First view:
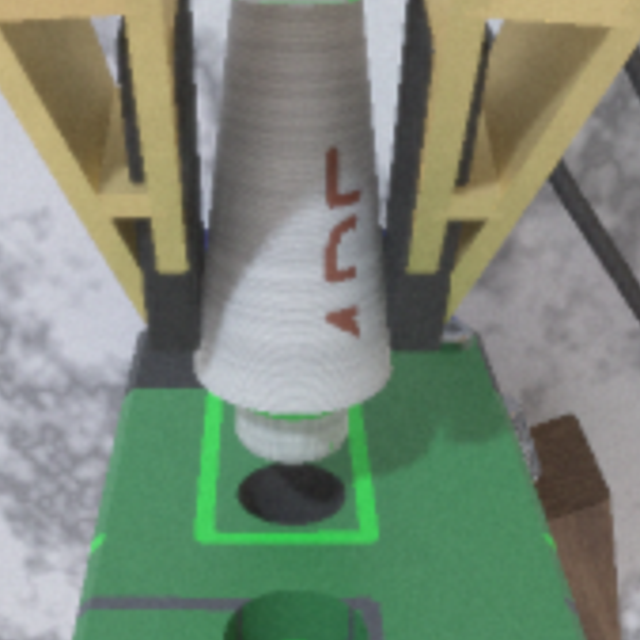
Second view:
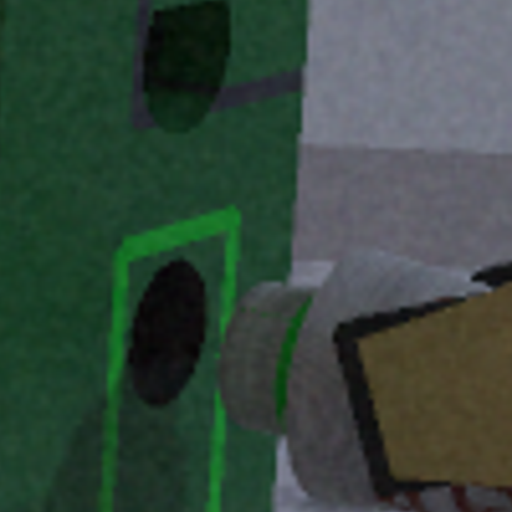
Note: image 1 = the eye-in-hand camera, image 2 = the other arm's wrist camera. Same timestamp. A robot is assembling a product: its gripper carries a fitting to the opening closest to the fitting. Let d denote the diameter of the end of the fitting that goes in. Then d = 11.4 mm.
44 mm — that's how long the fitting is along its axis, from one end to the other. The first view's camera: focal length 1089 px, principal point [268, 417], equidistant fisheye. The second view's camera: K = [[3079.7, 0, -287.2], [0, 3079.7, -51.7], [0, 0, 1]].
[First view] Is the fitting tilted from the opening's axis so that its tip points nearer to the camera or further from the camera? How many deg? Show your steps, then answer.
If it were straight, the fitting would be seen about 58° from end-on
It's seen about 58° from end-on
Its rear end leans 58 - 58 = 0°
Answer: 0 deg

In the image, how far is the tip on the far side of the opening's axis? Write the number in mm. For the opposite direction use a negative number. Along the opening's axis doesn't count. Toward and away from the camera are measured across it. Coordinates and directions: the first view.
0.0

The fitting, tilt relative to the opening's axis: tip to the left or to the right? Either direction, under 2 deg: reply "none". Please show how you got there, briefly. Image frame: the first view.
Tip at [292, 433]
30 mm back along its center line: [295, 149]
If it were straight, that would be at [295, 149]
The difference has a component of 0.0 px to the left
At about 11.09 px/mm, that's 0.0 / 11.09 = 0.0 mm
Its rear end leans asin(0.0 / 30) = 0° that way
Answer: none
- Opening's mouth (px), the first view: [292, 492]
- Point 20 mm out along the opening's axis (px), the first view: [294, 322]
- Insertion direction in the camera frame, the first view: [0.00, 0.86, 0.52]
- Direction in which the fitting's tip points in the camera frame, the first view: [0.00, 0.86, 0.52]
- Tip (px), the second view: [253, 352]
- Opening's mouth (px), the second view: [168, 333]
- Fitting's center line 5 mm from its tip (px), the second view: [312, 366]
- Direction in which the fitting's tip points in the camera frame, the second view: [-0.77, -0.13, 0.62]
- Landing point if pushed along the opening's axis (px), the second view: [169, 332]
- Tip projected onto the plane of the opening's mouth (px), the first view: [291, 492]
